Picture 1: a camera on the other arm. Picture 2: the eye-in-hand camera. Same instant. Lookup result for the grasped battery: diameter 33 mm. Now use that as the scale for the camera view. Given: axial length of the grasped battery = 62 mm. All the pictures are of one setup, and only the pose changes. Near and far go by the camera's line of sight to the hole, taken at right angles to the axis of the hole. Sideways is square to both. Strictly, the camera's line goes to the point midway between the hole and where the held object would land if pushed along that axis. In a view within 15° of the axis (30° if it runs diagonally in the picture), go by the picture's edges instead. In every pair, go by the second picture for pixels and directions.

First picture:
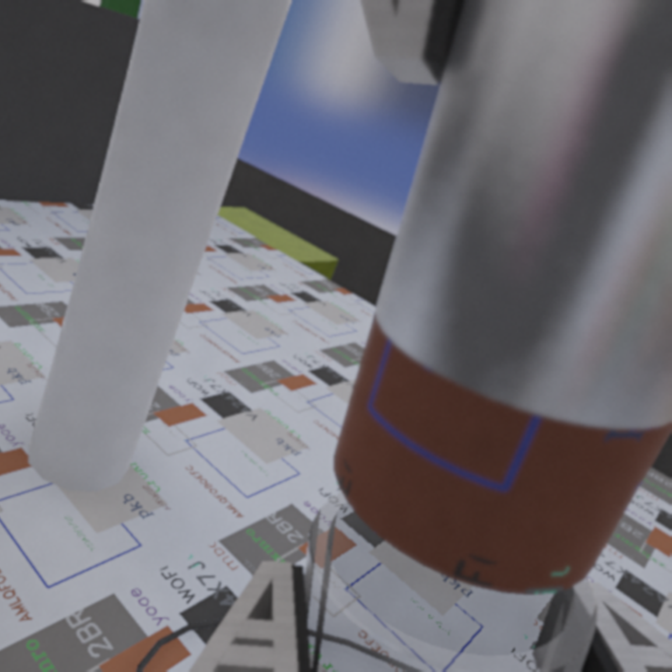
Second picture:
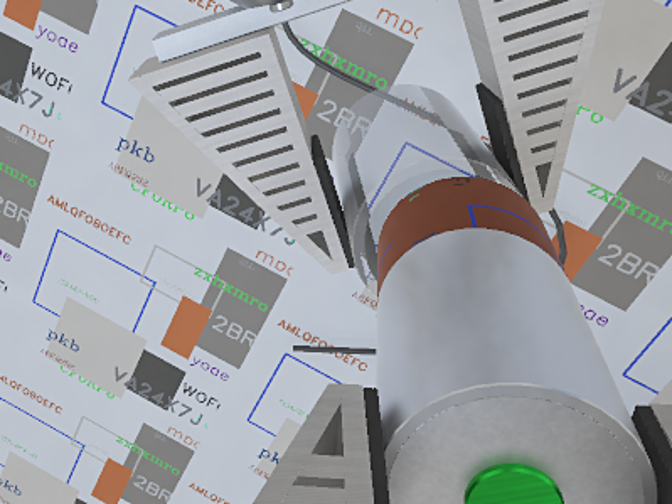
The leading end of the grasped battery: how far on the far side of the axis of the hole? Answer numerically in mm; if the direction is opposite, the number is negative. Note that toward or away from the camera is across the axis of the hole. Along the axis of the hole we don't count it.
-4.5
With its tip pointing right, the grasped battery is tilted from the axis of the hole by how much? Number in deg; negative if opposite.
+7
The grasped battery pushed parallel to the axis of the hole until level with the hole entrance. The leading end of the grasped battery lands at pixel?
(445, 219)

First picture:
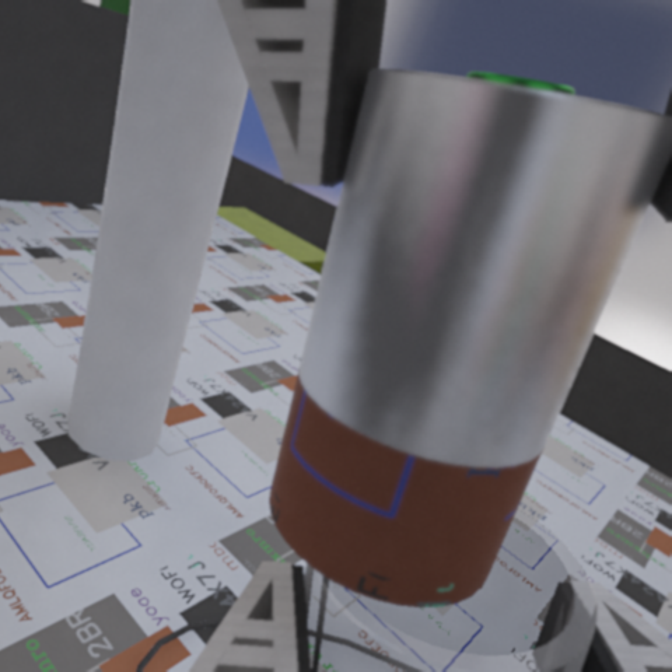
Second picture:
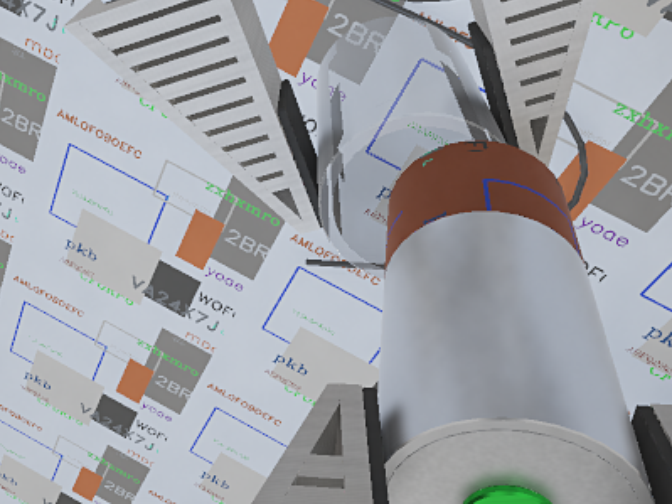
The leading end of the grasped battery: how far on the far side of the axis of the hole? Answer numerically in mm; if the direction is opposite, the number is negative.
+3.6
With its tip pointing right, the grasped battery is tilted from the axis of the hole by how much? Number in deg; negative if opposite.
+8
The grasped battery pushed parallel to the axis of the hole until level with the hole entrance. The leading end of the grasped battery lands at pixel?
(472, 206)

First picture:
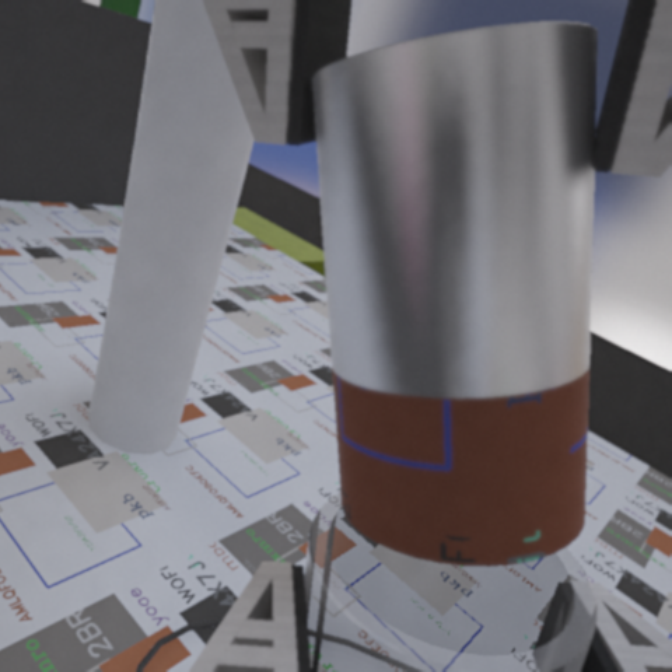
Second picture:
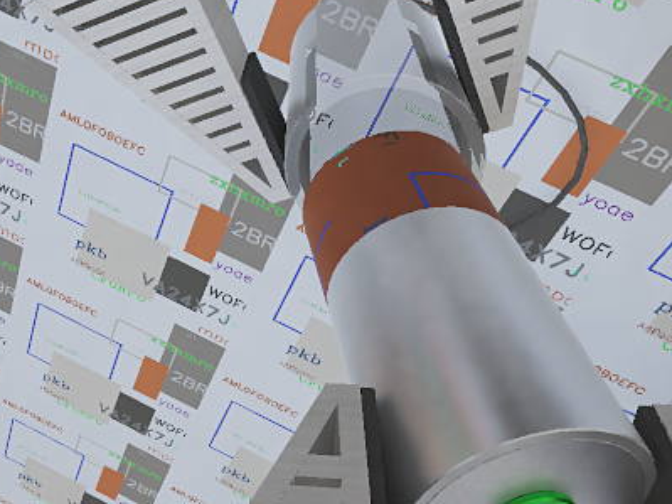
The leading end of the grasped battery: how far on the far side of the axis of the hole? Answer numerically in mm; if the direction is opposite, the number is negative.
+3.6
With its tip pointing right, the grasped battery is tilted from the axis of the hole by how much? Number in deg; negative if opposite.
-10
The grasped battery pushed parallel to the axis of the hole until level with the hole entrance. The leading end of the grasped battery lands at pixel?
(383, 182)

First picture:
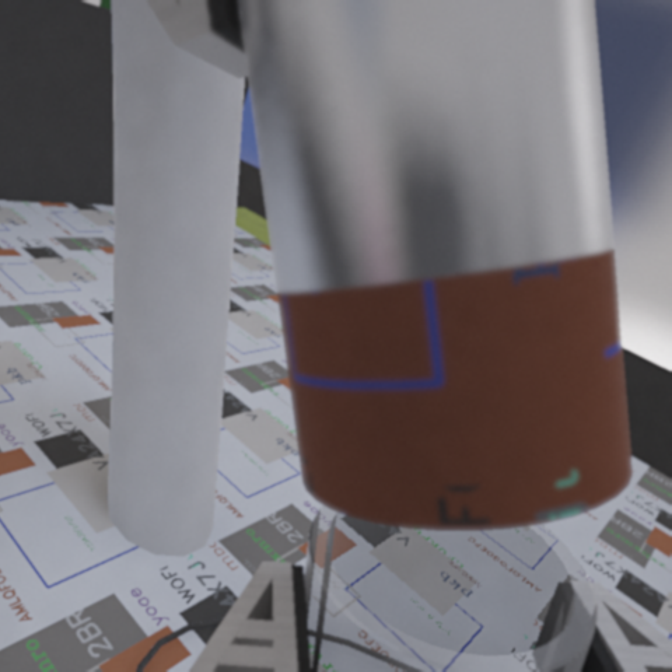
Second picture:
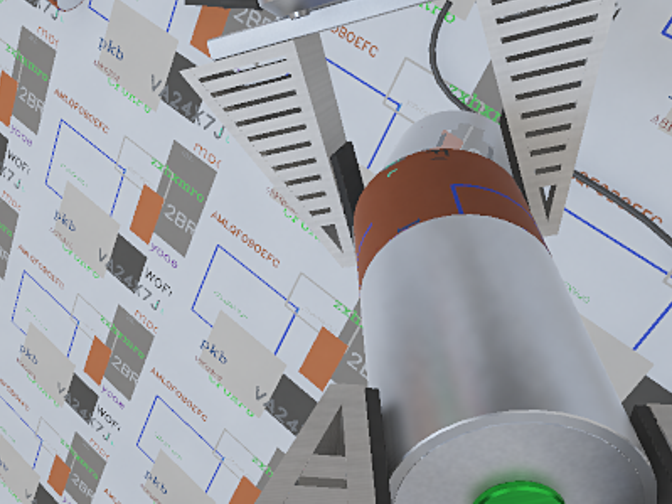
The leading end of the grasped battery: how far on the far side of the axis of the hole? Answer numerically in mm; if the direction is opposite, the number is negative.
-16.0
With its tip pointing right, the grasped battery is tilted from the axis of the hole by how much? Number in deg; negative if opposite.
-18
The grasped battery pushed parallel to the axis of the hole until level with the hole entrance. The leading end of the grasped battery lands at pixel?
(450, 182)
